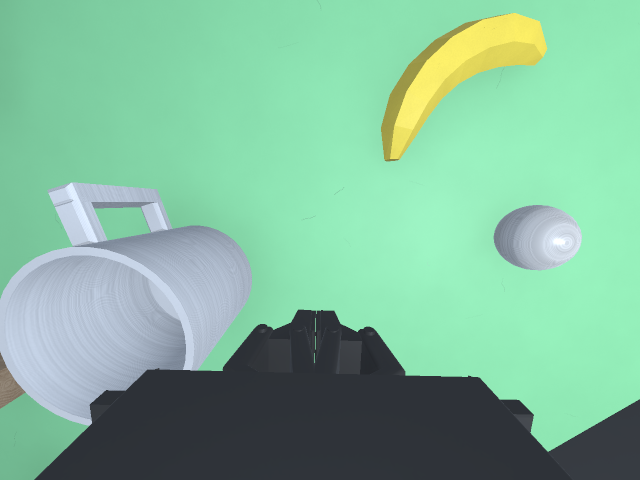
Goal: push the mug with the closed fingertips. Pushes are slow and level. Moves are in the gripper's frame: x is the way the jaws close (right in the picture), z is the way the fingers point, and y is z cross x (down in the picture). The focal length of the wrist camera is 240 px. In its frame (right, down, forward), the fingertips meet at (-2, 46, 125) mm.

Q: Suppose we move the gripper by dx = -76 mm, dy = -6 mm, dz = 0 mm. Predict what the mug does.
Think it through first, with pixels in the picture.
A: The push goes from (315, 328) to (168, 313).
In the picture, it goes mostly left.
The center of mass is at (167, 287). Projected to the push's height, it's at (128, 308).
The push's line passes through the center of mass.
Pushing left, through the center of mass, slides it with almost no turn.
Answer: It slides along with almost no turn.

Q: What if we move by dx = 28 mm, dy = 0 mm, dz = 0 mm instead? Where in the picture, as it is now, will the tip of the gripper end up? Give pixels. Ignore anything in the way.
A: (369, 329)

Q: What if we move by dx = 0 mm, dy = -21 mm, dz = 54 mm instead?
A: (317, 262)

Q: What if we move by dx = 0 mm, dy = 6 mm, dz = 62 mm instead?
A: (316, 293)

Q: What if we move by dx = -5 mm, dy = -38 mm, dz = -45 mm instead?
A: (301, 289)

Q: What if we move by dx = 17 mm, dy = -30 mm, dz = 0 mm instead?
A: (350, 273)

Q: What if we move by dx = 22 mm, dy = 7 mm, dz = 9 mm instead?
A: (355, 331)

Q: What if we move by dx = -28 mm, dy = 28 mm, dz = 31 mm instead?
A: (273, 342)
